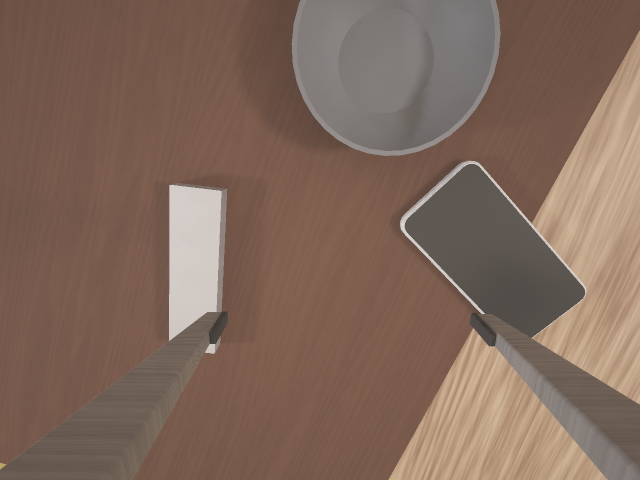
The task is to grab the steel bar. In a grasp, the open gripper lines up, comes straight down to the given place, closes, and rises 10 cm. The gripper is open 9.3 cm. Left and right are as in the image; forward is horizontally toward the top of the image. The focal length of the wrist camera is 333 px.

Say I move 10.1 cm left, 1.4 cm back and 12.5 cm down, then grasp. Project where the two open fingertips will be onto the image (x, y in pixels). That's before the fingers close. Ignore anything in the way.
[142, 254] and [263, 254]

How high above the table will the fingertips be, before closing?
1.2 cm

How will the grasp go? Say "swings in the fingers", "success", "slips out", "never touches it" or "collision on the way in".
success

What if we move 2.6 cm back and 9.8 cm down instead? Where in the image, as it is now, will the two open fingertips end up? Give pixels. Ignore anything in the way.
[270, 282] and [405, 283]

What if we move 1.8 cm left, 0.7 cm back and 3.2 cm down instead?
[210, 298] and [402, 300]
